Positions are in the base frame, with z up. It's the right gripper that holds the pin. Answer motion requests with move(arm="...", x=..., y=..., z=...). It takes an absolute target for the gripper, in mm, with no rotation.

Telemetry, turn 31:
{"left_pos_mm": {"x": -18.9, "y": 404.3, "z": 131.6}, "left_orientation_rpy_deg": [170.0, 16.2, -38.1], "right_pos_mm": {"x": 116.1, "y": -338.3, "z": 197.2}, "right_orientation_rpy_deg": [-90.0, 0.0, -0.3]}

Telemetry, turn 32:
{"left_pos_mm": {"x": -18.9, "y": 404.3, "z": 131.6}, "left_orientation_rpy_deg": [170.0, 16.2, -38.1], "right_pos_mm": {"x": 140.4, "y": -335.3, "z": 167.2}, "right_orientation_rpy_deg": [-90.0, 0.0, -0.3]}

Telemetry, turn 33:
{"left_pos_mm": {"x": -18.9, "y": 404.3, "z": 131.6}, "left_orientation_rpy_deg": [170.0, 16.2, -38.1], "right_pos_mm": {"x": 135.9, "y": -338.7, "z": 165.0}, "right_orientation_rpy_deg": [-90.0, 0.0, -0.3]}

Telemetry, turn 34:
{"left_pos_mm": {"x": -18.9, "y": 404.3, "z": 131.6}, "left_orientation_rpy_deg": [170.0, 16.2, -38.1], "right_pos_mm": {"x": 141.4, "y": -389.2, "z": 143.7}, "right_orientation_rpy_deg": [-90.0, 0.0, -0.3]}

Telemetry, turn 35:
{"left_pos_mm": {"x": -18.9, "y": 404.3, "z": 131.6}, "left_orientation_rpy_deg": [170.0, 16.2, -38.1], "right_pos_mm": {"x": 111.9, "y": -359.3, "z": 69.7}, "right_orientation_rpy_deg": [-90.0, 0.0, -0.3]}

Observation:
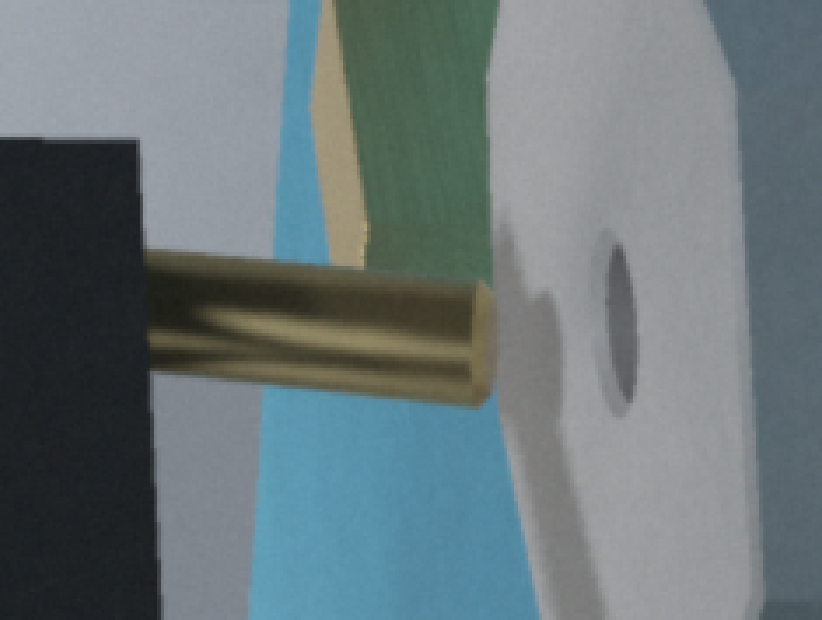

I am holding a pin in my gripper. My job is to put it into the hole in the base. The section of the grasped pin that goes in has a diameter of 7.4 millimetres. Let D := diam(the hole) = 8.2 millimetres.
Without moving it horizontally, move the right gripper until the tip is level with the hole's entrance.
move(arm="right", x=111.9, y=-359.3, z=65.8)

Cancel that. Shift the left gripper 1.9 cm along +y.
move(arm="left", x=-18.9, y=423.3, z=131.6)

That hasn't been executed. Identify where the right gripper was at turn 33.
{"x": 135.9, "y": -338.7, "z": 165.0}

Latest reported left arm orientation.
[170.0, 16.2, -38.1]
